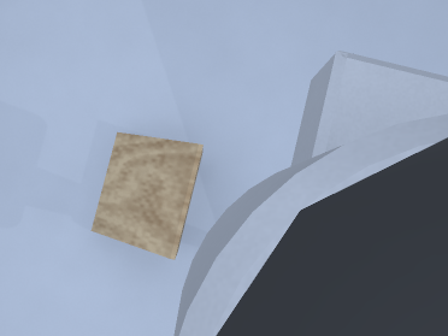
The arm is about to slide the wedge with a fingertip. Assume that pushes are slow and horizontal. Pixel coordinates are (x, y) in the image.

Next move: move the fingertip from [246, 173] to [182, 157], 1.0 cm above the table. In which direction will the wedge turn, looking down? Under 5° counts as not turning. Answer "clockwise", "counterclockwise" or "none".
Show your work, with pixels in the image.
In the image, it goes mostly left.
The center of mass is at [157, 194].
The push's line passes above the center of mass.
Pushing left, above the center of mass, turns it counterclockwise.
Answer: counterclockwise
